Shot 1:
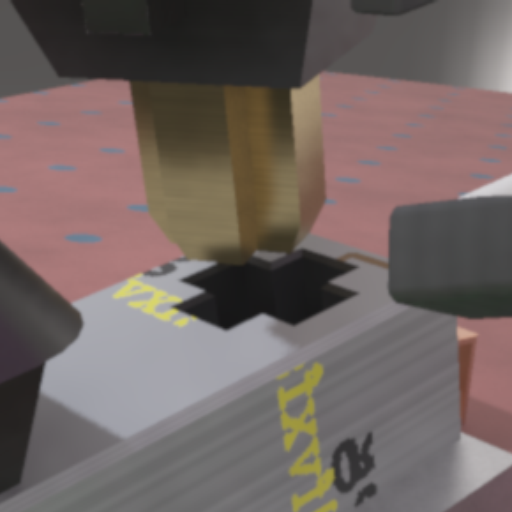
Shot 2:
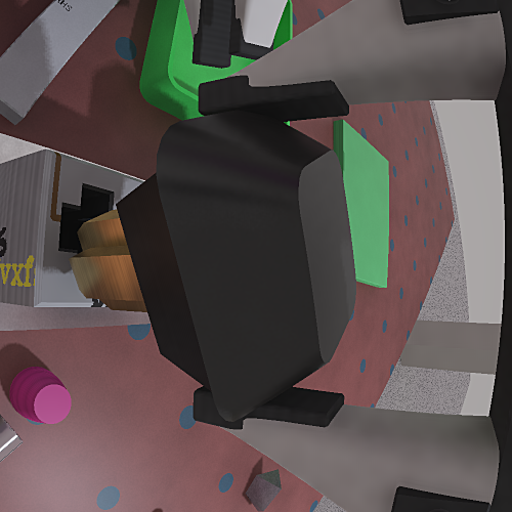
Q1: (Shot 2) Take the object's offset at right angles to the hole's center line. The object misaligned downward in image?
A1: Yes
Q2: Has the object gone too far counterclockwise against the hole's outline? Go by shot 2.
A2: Yes
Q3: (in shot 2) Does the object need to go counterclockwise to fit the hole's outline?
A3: No
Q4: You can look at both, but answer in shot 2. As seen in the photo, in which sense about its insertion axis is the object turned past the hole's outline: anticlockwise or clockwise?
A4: anticlockwise
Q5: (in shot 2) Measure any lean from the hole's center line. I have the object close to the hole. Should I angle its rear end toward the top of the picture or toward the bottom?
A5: Bottom
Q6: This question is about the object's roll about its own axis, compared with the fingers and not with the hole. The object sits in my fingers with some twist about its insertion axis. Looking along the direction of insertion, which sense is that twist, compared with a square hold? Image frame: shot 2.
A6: Counterclockwise
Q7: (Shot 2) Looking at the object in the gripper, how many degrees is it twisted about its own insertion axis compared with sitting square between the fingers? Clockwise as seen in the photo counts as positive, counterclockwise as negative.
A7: -22°
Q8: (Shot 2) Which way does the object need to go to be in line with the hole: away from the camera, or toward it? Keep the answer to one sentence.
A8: It needs to go away from the camera.
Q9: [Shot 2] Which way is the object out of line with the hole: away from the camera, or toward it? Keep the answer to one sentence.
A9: It is out of line toward the camera.
